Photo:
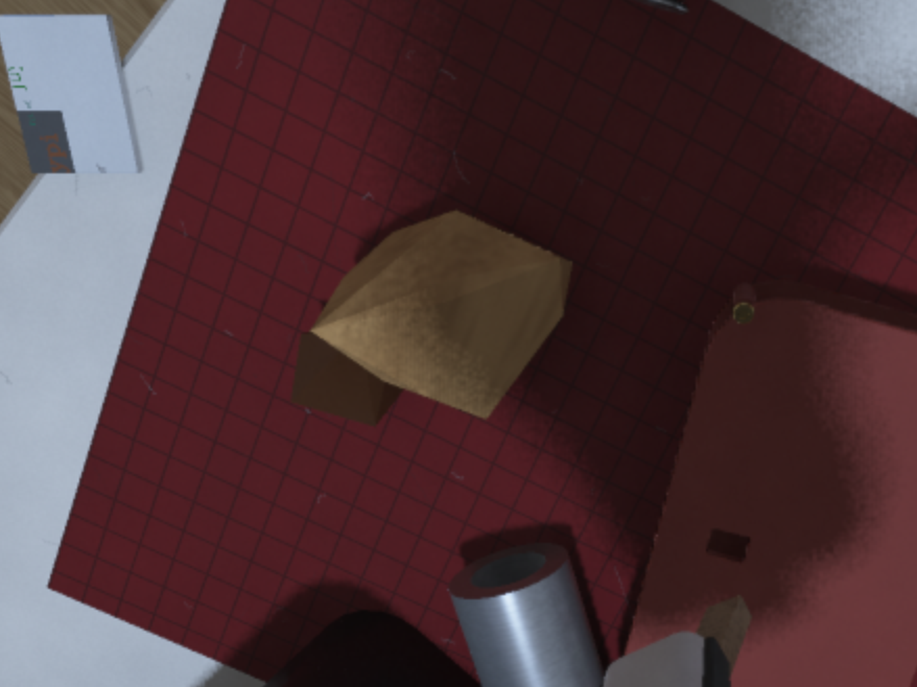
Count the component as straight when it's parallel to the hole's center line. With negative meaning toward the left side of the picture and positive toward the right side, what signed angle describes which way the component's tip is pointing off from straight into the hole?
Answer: +9°
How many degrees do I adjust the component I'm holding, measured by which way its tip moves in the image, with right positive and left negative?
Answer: -9°
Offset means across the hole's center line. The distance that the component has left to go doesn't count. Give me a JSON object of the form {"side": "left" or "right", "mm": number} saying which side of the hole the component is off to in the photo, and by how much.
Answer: {"side": "right", "mm": 1.0}
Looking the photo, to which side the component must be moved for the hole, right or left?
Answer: Left
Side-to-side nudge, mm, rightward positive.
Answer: -1.0 mm
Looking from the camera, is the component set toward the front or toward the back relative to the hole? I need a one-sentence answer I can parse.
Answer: It is set toward the back.
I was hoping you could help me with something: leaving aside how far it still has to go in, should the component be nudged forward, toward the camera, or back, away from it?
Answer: forward
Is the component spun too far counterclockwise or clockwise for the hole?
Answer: Counterclockwise
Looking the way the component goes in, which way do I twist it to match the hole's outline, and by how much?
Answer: Clockwise, 42°
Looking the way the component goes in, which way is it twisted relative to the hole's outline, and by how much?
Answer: Counterclockwise, 42°
